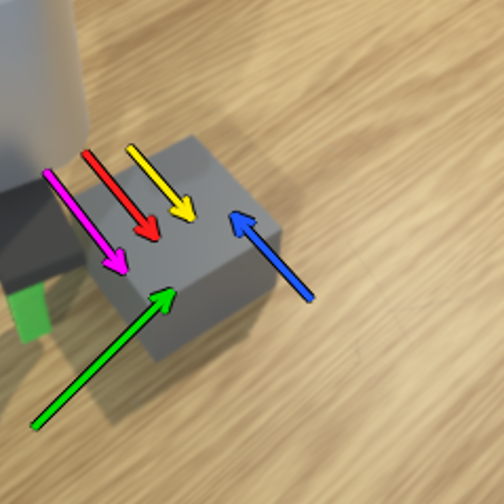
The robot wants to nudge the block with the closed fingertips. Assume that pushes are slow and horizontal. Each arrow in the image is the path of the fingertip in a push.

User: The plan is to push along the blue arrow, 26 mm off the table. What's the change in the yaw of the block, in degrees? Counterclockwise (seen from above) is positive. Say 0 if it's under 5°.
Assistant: 28
